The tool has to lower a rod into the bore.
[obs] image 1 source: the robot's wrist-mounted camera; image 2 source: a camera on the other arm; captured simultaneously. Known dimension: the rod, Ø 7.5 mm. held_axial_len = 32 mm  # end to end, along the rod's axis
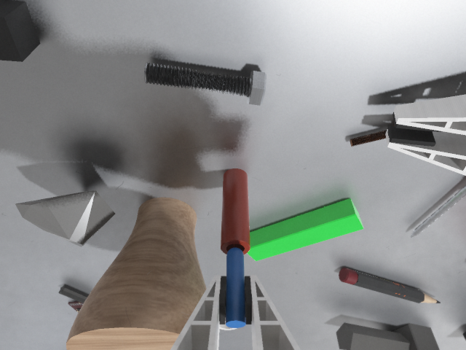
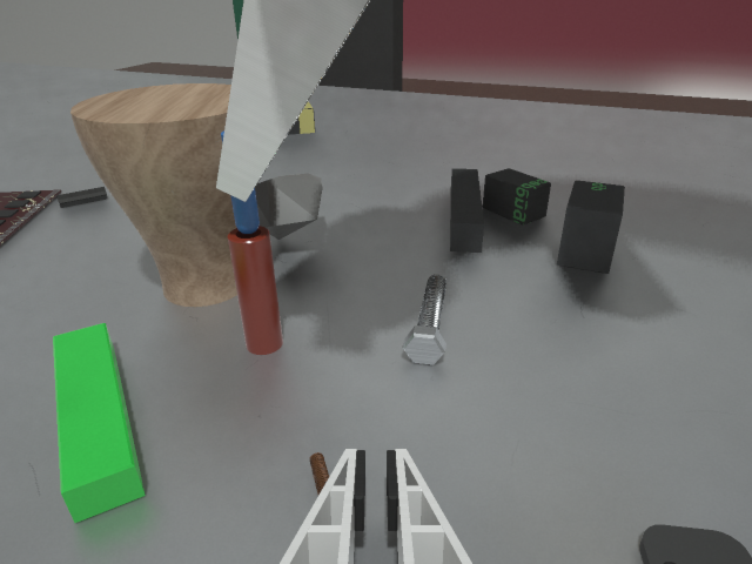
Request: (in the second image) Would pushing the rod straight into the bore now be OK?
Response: Yes. It's lined up and straight, so guide it straight in.
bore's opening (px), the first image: (235, 248)
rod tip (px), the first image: (235, 248)
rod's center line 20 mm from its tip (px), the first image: (235, 293)
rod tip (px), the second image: (248, 232)
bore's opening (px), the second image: (248, 233)
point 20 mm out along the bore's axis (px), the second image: (239, 172)
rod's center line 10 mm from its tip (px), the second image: (244, 203)
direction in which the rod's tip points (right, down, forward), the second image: [0.02, 0.86, 0.51]
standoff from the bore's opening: 0 mm
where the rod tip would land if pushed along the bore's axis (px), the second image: (249, 233)
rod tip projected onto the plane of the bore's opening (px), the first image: (235, 248)
